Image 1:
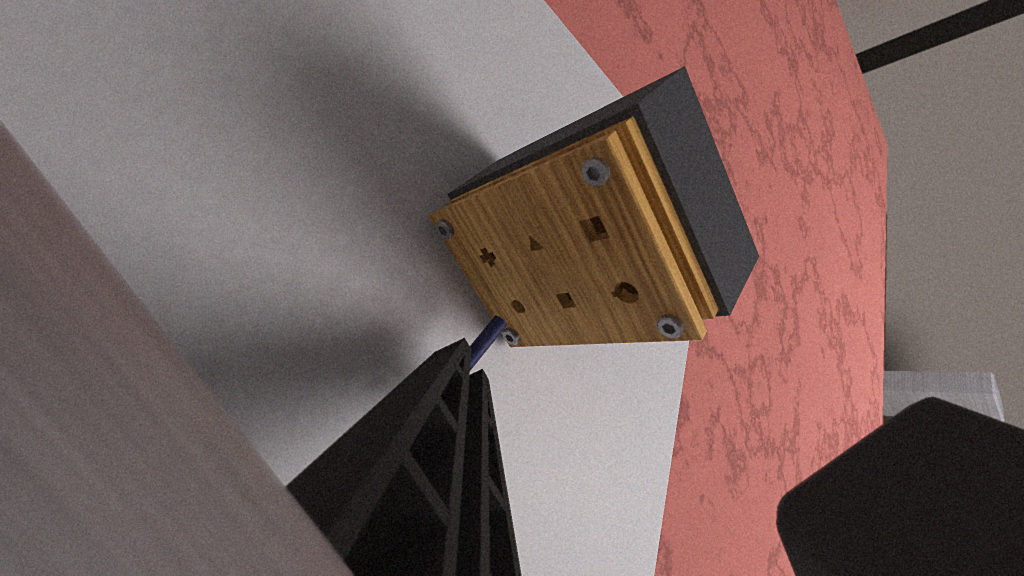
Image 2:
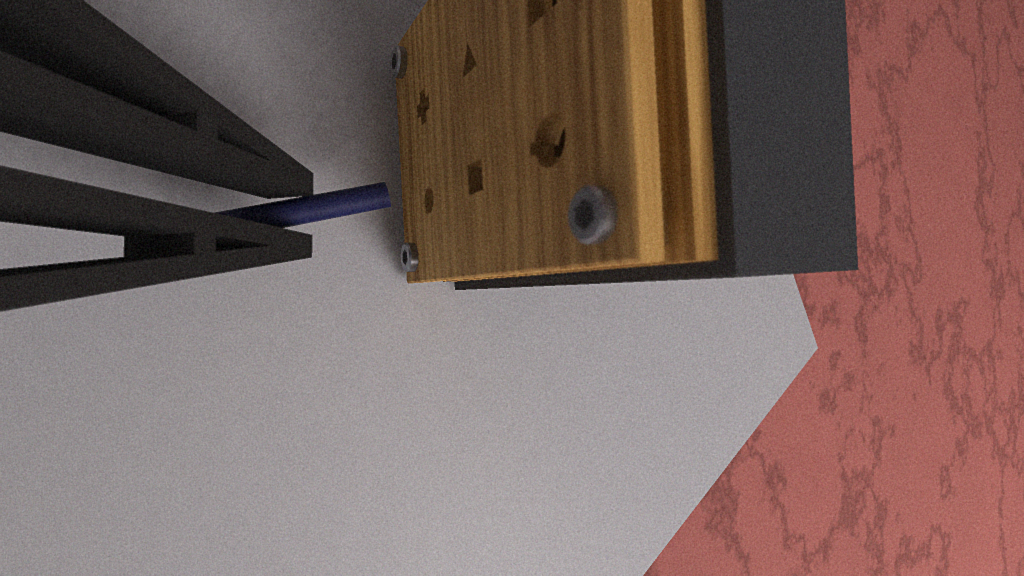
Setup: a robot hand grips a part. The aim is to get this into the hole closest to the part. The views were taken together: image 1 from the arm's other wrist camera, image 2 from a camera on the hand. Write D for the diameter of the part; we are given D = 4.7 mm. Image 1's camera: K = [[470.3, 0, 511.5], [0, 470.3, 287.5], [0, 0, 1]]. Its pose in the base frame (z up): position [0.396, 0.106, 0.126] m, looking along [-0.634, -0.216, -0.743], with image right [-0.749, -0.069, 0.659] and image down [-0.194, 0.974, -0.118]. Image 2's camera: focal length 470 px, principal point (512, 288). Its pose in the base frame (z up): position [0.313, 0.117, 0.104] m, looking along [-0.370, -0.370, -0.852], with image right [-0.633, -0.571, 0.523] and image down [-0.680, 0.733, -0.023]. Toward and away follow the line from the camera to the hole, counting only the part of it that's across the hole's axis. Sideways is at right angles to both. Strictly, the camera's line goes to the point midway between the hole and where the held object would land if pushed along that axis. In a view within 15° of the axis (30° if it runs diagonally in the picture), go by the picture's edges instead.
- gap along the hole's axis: 8 mm
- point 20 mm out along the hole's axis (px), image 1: (478, 348)

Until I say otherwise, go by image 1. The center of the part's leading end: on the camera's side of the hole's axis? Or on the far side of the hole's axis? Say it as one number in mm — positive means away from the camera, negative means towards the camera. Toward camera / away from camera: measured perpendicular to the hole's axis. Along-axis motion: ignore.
0
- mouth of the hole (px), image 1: (517, 307)
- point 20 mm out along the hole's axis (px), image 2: (319, 194)

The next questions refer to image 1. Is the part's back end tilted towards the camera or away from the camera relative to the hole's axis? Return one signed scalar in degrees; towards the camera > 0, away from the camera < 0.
-17

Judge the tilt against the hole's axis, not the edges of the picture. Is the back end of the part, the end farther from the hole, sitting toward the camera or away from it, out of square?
Away from it
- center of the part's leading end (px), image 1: (501, 320)
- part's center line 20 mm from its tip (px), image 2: (273, 216)
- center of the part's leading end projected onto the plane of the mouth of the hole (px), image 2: (427, 196)
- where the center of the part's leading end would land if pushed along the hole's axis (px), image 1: (515, 305)
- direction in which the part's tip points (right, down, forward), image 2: [0.92, -0.25, 0.30]
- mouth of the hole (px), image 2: (428, 200)

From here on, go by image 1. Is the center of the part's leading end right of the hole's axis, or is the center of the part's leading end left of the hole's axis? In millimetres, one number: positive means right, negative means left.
-1

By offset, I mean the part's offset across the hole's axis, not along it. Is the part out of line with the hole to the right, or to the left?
left
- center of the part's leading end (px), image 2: (387, 194)
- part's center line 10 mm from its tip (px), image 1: (480, 345)

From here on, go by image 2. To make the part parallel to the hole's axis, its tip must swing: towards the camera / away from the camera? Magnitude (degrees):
away, 11 deg

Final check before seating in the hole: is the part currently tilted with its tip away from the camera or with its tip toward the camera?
It is tilted with its tip 11° toward the camera.
